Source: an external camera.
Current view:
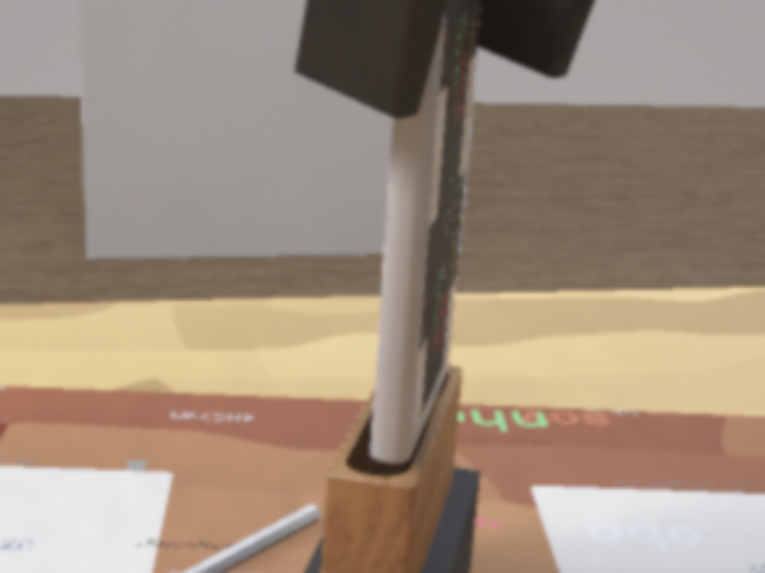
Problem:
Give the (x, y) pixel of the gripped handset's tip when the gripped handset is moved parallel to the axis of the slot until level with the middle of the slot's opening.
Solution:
(412, 415)
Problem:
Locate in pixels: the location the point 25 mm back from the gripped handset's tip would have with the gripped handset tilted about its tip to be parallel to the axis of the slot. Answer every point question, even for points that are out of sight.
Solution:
(421, 300)
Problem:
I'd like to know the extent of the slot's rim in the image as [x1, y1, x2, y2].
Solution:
[339, 361, 453, 480]
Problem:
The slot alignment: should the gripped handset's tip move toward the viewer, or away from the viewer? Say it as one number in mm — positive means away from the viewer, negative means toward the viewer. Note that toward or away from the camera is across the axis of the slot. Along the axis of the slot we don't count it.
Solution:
0.0
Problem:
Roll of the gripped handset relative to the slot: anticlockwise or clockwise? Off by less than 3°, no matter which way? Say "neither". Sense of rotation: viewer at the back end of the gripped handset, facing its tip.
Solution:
neither
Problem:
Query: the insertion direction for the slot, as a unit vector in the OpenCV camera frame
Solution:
[-0.06, 0.92, 0.38]
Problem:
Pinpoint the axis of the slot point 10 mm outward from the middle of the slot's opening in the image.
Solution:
(404, 372)
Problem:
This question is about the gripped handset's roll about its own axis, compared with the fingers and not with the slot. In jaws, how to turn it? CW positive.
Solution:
+20°
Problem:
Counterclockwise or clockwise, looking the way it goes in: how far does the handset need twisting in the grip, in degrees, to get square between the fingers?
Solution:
clockwise, 20 degrees
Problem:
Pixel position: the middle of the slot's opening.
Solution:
(401, 414)
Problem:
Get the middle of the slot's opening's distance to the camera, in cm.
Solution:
30.0 cm
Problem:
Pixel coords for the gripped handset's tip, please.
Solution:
(412, 409)
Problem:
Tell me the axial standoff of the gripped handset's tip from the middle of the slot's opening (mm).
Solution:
1.6 mm
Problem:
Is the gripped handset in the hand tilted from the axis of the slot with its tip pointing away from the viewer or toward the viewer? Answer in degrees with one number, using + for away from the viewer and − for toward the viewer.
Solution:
0
